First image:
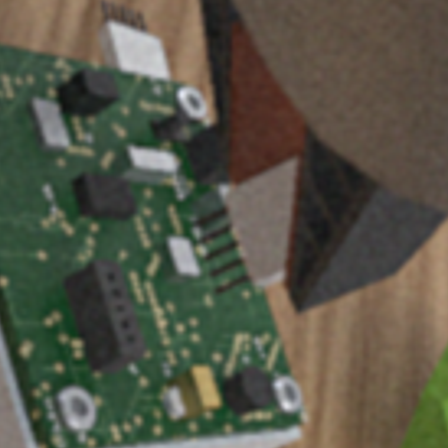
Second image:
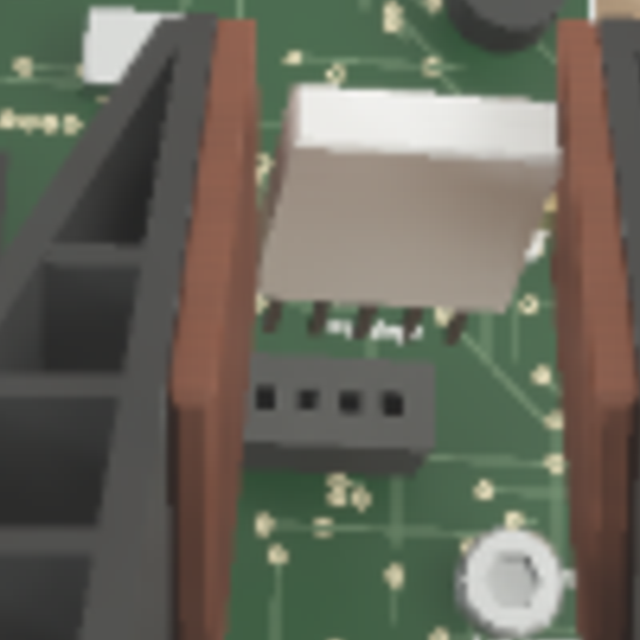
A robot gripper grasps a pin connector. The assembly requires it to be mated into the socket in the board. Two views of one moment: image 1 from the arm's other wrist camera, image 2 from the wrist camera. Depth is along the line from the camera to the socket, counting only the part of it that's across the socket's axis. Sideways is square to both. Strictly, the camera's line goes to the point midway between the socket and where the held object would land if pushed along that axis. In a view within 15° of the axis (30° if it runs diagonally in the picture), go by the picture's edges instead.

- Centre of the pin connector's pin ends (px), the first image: (204, 258)
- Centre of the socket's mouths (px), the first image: (120, 307)
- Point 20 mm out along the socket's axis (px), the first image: (214, 252)
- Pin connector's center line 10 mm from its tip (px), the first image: (264, 230)
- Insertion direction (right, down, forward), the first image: [-0.75, 0.32, 0.58]
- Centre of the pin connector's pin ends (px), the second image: (360, 333)
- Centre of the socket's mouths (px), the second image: (308, 399)
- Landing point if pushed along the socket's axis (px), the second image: (315, 412)
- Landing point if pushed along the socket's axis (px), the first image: (118, 310)

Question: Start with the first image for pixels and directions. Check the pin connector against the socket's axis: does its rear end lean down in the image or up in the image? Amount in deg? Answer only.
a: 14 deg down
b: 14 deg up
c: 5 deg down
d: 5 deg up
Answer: c

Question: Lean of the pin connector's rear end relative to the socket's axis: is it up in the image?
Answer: No

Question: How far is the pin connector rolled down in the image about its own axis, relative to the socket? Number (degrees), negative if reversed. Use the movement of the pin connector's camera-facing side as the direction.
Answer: 0

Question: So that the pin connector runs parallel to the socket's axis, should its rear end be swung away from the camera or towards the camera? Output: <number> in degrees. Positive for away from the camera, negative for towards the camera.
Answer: -12

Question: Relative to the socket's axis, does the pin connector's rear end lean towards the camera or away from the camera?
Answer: Away
